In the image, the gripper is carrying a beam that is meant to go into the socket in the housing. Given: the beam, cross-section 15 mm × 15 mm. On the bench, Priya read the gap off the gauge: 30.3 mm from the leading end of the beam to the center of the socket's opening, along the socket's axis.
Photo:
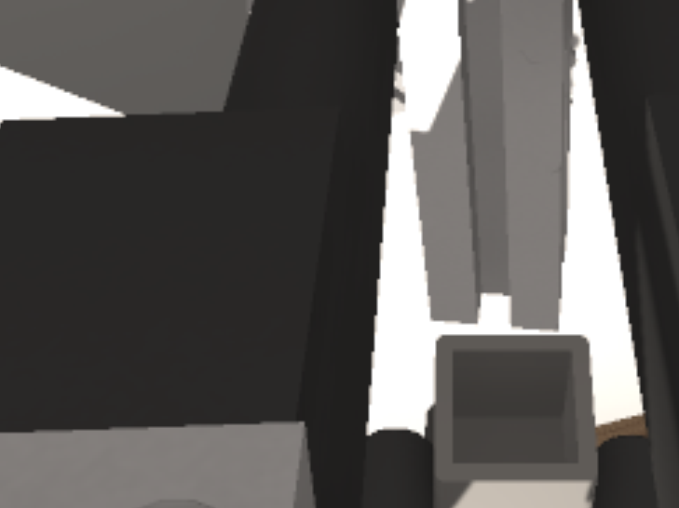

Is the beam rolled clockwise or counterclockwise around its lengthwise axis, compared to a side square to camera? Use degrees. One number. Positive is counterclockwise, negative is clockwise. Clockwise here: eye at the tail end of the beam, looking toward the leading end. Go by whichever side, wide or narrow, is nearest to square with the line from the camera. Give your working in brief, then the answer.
Across its leading end, its midline runs from (439, 265) to (562, 276)
Square to the camera, that would run from (438, 273) to (563, 268)
So it's rolled about 8° clockwise
Answer: -8
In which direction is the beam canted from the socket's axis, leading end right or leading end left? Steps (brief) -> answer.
Leading end at (500, 270)
30 mm back along its center line: (495, 121)
If it were straight, that would be at (510, 116)
The difference has a component of 14.5 px left
At about 9.47 px/mm, that's 14.5 / 9.47 = 1.5 mm
Its tail end leans asin(1.5 / 30) = 3° that way, so its leading end points right
Answer: Right
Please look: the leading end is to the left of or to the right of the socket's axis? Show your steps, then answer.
Leading end at (500, 270), socket at (514, 405)
Gap along the axis ≈ 30.3 mm
Pushed straight in, it lands at (493, 391)
Its miss has a component of 21.4 px left
Scale that way ≈ 7.38 px/mm
Offset = 21.4 / 7.38 = 2.9 mm
Answer: Left
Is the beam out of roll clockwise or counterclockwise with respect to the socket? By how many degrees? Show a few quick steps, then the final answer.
Across its leading end, its midline runs from (439, 265) to (562, 276)
Matched to the socket, that would run from (438, 272) to (563, 269)
So it's rolled about 7° clockwise
Answer: Clockwise, 7°
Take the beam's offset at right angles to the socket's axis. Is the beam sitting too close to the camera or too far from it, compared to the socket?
Too far
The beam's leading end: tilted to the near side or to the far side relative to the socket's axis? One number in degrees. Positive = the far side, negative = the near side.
1
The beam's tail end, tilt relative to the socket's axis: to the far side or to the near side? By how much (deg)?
Near side, 1°
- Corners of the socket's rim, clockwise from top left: (453, 350), (571, 350), (579, 463), (453, 463)
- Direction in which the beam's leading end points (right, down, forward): [0.04, 0.67, 0.74]
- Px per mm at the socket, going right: 7.4
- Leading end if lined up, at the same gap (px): (524, 285)
